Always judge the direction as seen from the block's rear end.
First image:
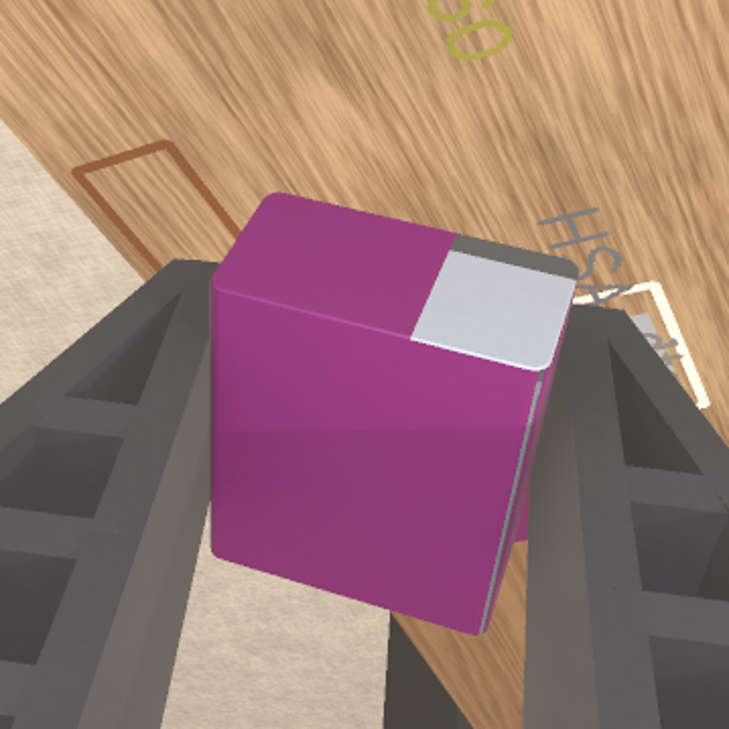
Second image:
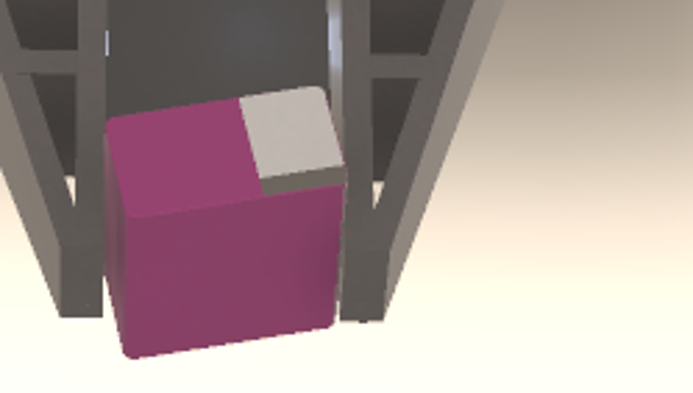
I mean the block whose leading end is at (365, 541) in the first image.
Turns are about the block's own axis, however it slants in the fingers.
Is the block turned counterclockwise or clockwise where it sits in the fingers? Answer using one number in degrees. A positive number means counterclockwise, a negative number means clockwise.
-12

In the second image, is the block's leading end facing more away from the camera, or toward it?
Toward

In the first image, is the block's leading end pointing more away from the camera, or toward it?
Away

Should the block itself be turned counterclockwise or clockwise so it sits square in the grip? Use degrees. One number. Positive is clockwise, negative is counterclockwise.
-12
